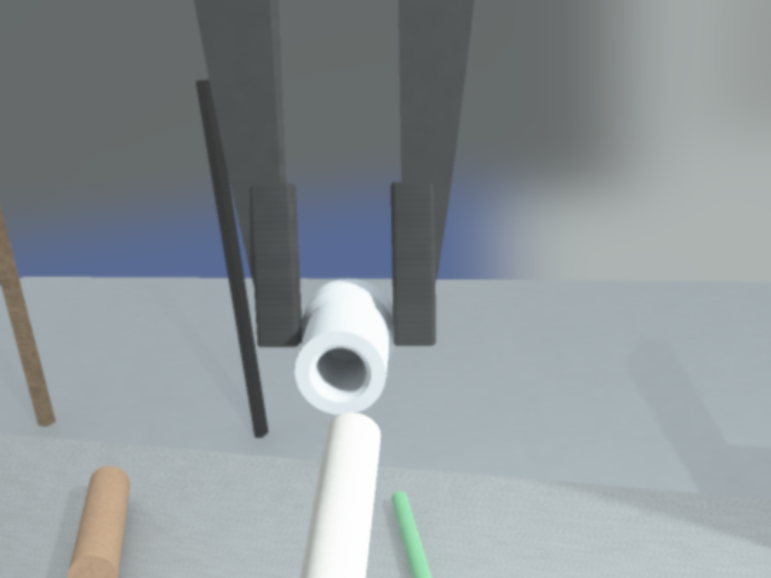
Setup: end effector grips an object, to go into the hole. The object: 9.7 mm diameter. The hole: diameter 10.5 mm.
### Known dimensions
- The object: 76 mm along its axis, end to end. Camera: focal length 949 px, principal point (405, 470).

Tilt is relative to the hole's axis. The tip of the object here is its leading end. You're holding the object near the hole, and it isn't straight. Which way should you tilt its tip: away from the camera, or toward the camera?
away
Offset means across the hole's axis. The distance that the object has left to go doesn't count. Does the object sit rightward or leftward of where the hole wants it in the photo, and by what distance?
Rightward, 4.3 mm
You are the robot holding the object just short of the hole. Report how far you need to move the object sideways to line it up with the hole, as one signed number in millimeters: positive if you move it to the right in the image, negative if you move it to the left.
-4.3 mm
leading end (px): (353, 435)
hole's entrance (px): (340, 373)
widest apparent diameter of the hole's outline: 52 px
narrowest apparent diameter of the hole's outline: 47 px
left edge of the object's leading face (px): (326, 430)
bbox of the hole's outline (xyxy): [314, 349, 366, 397]
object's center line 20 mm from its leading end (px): (342, 511)
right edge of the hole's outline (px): (366, 378)
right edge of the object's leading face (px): (379, 439)
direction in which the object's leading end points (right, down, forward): [0.05, -0.65, 0.76]
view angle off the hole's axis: 23°
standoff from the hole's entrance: 26.3 mm
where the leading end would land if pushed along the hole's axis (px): (361, 376)
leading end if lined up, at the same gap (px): (329, 431)
